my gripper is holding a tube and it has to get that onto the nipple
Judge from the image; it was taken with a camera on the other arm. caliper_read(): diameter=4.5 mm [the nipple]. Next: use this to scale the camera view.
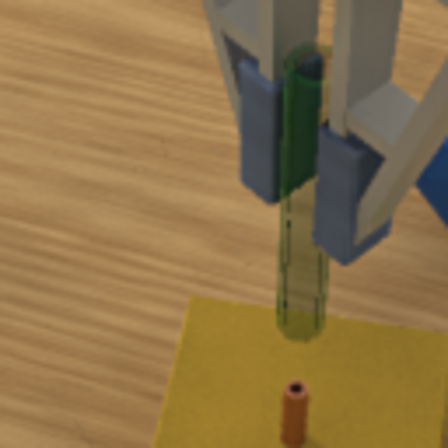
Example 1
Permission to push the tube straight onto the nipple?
Yes. It's lined up and straight, so guide it straight on.
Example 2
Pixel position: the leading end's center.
x=300, y=323
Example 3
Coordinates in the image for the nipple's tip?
x=296, y=388
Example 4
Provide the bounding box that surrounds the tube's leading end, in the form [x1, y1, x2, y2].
[276, 303, 324, 342]
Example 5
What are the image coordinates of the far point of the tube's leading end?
x=301, y=303
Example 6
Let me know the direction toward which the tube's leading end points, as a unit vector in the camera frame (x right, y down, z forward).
[-0.01, 0.48, 0.88]
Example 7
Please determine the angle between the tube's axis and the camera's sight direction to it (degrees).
37°
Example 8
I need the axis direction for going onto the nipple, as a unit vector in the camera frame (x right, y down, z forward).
[-0.01, 0.48, 0.88]
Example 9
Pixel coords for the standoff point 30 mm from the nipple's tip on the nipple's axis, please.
x=303, y=265
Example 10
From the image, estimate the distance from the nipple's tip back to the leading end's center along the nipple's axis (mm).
17 mm
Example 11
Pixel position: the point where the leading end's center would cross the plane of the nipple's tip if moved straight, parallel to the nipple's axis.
x=296, y=388
